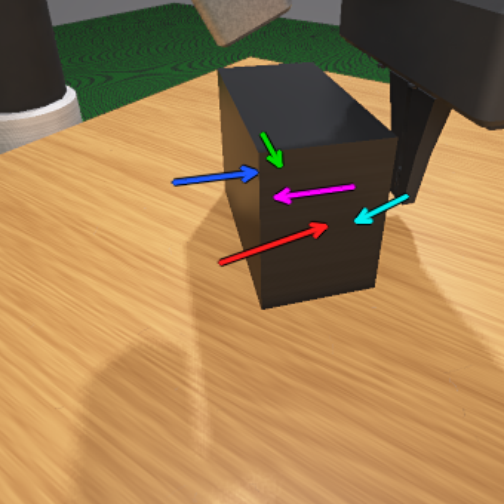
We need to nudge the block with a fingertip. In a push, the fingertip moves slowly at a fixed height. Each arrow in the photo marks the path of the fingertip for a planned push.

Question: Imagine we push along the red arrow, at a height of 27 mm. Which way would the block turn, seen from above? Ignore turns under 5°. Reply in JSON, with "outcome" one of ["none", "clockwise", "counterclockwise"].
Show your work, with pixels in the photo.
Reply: The push goes from [221, 262] to [324, 226].
In the photo, it goes mostly right.
The center of mass is at [290, 170]. Projected to the push's height, it's at [289, 192].
The push's line passes below the center of mass.
Pushing right, below the center of mass, turns it counterclockwise.
Answer: {"outcome": "counterclockwise"}
